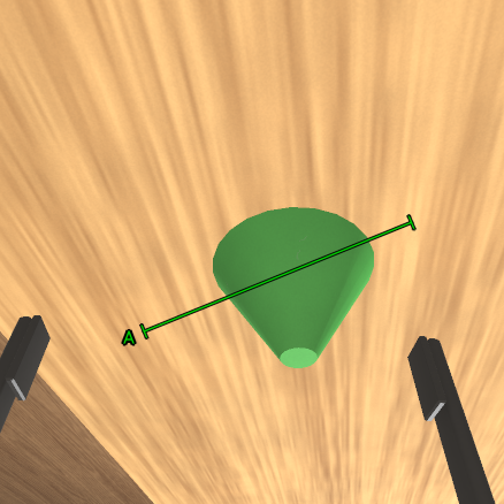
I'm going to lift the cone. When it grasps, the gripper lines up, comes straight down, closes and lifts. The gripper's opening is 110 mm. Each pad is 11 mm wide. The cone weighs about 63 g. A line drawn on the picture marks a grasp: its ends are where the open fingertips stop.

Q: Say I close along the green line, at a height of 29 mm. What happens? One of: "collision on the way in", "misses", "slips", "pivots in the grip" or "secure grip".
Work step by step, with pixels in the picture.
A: Open fingertips: (144, 331) and (411, 222)
Way in: clear.
Between the pads: nothing. They close 5 mm to the side of it.
Answer: misses
